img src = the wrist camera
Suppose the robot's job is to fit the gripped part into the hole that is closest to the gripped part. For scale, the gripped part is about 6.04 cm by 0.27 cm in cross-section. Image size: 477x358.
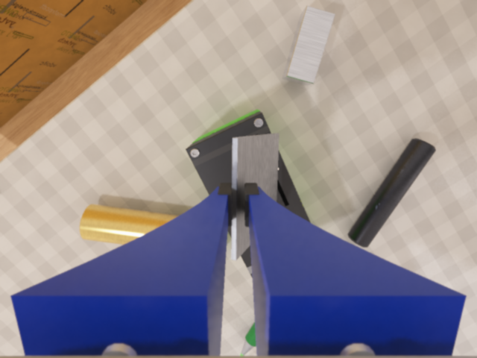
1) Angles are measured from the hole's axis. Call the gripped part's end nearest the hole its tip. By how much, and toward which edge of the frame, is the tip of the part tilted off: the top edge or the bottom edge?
4° toward the bottom edge
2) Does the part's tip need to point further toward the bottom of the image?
No
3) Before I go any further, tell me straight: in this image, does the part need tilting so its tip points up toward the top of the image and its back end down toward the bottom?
Yes
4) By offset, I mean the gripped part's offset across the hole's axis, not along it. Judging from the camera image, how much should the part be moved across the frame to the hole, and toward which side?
1.5 mm toward the left
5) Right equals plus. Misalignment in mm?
1.5 mm
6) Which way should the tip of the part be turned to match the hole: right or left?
Left
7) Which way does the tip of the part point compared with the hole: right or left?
Right
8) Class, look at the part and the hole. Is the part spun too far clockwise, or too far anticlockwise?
clockwise
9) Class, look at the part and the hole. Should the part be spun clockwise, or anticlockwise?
anticlockwise
